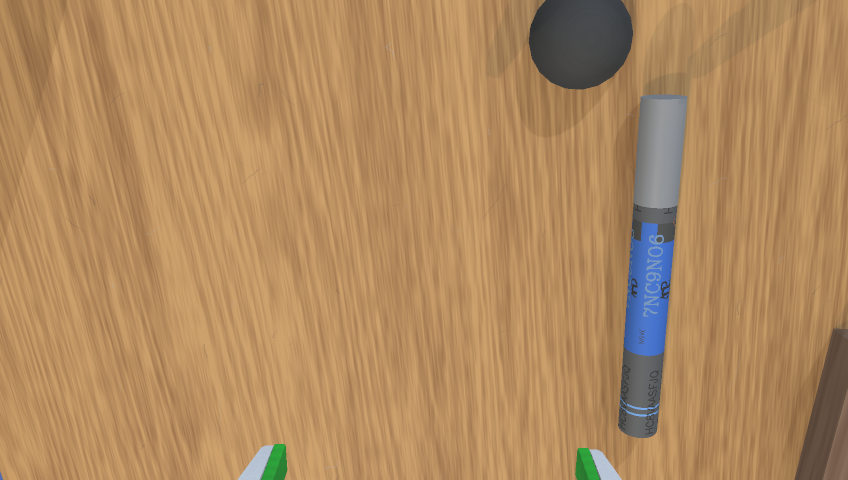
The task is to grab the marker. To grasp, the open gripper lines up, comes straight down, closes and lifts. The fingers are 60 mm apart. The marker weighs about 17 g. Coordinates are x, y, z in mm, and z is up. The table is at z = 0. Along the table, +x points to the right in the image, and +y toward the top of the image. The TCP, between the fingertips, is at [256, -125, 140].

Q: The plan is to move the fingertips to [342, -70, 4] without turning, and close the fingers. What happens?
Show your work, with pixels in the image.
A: Open fingertips: [581, 108] and [742, 109]
Their height above the table: 4 mm
Way in: clear.
The fingers overlap it by 13 mm from their tips.
Width at the pads: 16 mm
Once gripped, the pads press on it head-on.
Weight: about 17 g
Center of mass: [649, 274], 65 mm horizontally from the middle of where it's gripped
The pads can hold that.
Answer: It's held firmly, and lifts cleanly.

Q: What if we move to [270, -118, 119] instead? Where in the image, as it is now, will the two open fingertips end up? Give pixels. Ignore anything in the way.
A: [362, 377] and [619, 380]

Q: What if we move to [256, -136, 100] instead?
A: [320, 400] and [543, 403]
